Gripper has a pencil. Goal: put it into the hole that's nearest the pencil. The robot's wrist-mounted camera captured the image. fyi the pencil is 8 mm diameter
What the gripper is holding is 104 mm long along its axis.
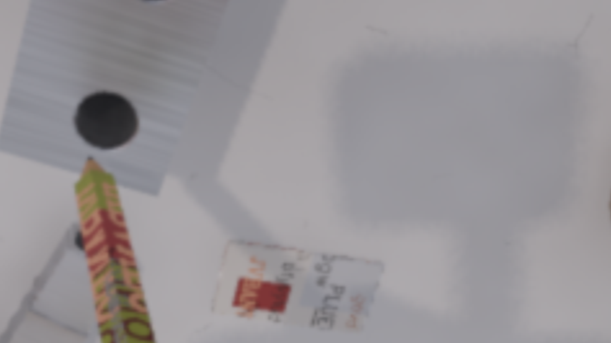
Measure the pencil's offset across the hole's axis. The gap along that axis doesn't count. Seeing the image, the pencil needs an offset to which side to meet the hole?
The right

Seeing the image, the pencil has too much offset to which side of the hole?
The left

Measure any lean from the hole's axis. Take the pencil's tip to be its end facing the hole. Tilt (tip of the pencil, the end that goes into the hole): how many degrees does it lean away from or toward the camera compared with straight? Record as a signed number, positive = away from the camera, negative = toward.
3°

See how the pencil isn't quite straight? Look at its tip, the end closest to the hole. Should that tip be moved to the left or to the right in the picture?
Right

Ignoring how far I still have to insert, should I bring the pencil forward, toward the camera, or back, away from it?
I should bring it forward.

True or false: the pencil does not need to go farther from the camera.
True

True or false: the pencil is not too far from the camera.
False
